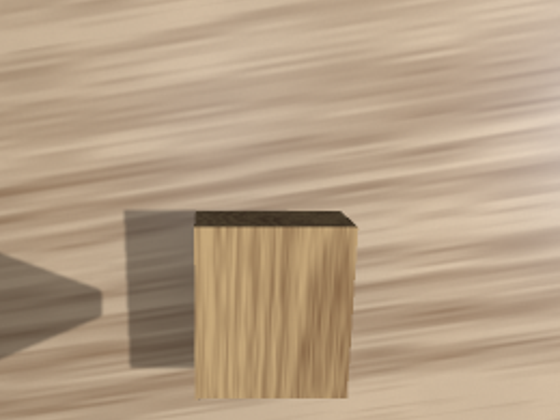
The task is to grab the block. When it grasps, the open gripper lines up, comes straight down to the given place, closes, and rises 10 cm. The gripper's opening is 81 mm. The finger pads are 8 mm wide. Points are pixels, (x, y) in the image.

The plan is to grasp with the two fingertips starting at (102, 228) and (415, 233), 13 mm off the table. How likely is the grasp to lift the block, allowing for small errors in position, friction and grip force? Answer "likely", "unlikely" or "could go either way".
likely
